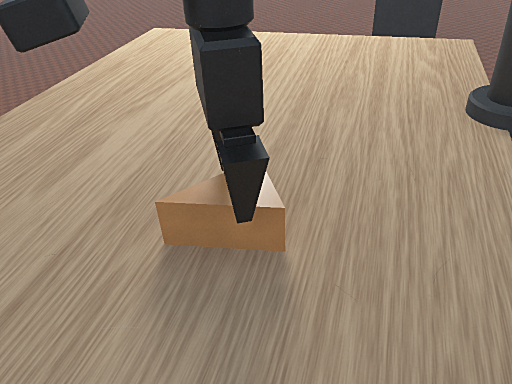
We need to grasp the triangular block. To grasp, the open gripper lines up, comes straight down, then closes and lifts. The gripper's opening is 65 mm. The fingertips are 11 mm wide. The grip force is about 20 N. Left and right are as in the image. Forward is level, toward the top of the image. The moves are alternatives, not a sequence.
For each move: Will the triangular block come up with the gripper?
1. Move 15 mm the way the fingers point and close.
Yes
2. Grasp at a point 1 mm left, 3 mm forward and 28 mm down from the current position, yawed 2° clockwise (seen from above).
Yes
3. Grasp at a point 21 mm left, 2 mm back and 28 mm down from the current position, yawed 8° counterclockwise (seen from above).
Yes
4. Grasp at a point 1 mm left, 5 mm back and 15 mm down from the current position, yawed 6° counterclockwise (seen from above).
Yes
